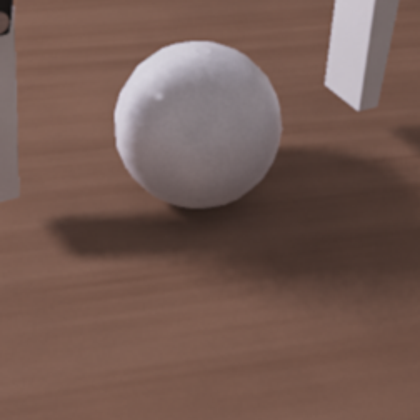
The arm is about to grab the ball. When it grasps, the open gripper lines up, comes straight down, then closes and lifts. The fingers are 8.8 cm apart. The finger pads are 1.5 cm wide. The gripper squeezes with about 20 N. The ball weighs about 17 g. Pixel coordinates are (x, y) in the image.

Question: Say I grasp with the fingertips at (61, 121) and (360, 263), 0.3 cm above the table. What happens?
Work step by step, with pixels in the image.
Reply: Way in: clear.
The fingers overlap it by 3.5 cm from their tips.
Width at the pads: 3.7 cm
Once gripped, the pads press on it head-on.
Weight: about 17 g
Center of mass: (198, 125), 0.0 cm horizontally from the middle of where it's gripped
The pads can hold that.
Answer: It's held firmly, and lifts cleanly.
